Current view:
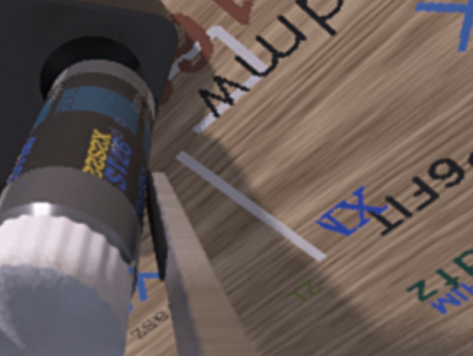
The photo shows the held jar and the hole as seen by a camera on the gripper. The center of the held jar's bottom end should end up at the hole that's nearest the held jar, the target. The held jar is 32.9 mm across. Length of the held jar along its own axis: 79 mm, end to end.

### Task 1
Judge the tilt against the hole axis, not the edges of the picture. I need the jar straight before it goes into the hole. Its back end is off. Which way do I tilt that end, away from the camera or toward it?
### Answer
Away from the camera.

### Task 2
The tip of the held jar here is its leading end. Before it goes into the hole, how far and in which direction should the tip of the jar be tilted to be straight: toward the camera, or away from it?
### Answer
2° toward the camera

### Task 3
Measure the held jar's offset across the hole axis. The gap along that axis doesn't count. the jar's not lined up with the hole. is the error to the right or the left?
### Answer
to the right

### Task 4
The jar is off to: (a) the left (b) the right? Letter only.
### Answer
b

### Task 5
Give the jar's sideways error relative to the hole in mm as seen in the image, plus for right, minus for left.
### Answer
+2.8 mm

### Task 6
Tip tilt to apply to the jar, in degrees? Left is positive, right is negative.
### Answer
+12°

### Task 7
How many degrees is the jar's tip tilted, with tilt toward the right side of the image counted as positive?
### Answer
12°
